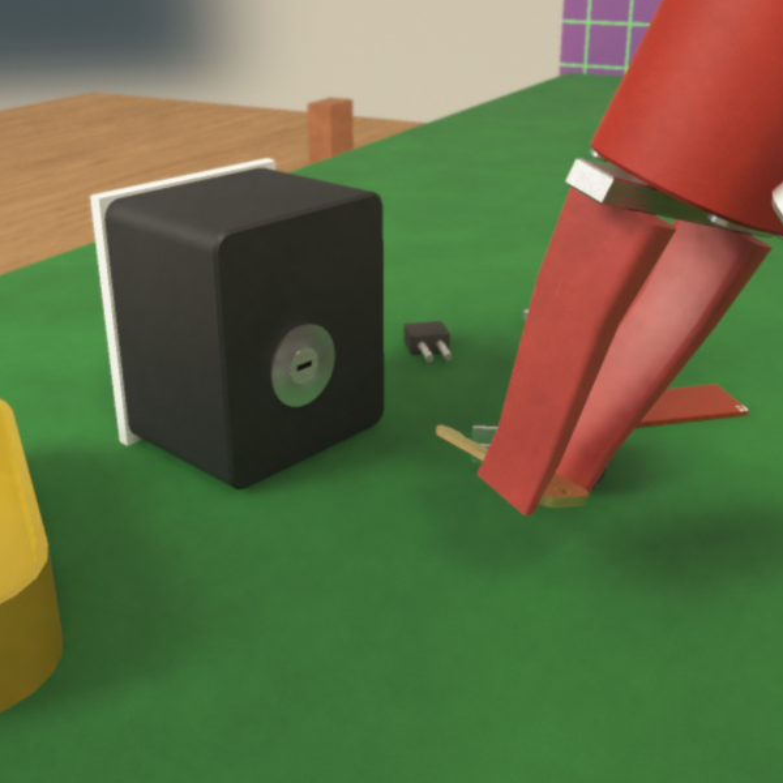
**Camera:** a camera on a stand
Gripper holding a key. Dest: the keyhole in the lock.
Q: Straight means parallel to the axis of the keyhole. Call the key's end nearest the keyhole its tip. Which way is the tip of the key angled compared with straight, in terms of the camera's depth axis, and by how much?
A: Away from the camera, 7.6°

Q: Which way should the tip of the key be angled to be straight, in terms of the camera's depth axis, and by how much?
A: Toward the camera, 7.6°

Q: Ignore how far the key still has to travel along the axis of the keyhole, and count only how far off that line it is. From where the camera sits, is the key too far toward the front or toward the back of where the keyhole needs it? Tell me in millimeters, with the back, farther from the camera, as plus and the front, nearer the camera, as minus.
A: +1.8 mm

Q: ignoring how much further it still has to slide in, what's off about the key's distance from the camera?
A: it's too far

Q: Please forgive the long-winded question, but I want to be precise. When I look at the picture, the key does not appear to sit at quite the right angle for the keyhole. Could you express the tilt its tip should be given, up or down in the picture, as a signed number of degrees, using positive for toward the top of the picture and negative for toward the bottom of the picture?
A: -5.4°

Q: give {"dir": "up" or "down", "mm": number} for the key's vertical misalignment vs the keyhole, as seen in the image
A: {"dir": "down", "mm": 2.5}

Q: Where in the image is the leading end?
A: [438, 427]

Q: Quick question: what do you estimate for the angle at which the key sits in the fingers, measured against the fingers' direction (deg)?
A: 76.7 deg

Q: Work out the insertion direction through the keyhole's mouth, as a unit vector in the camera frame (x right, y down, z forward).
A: [-0.73, -0.26, 0.63]

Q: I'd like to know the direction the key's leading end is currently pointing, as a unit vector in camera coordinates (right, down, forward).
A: [-0.61, -0.31, 0.73]

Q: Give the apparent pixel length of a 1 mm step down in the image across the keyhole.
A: 3.1

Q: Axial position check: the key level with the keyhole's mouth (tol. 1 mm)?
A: no

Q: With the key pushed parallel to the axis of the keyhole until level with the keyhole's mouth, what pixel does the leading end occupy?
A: [304, 374]

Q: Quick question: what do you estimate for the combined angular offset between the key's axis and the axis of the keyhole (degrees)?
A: 9.3 deg
